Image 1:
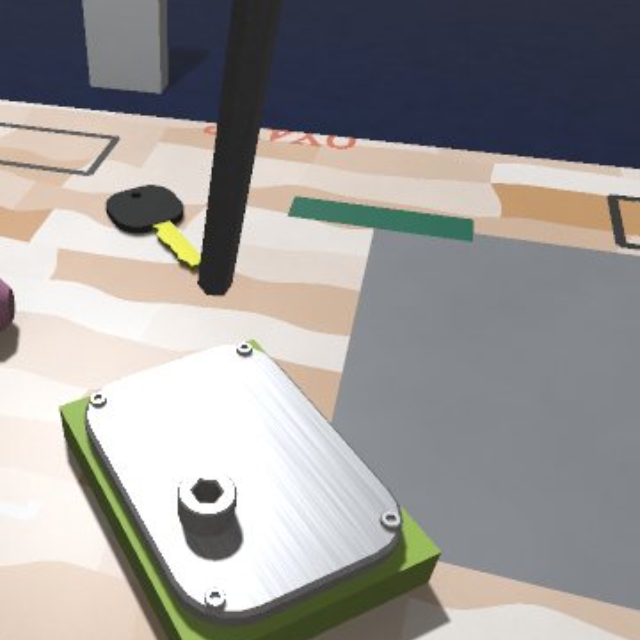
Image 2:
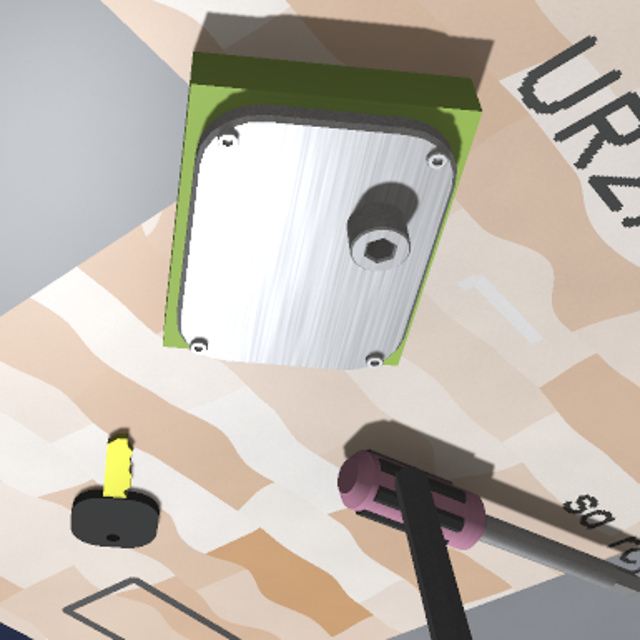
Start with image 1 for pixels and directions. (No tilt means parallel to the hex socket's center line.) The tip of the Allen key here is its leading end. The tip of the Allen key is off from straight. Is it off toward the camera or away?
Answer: away

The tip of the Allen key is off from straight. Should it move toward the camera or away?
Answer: toward

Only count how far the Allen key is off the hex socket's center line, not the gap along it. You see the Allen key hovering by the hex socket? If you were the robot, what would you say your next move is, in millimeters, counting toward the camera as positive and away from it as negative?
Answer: +1.8 mm

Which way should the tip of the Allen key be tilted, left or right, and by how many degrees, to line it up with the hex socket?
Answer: Right, 5 degrees

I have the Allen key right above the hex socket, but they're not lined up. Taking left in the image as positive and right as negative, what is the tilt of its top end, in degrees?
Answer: -5°
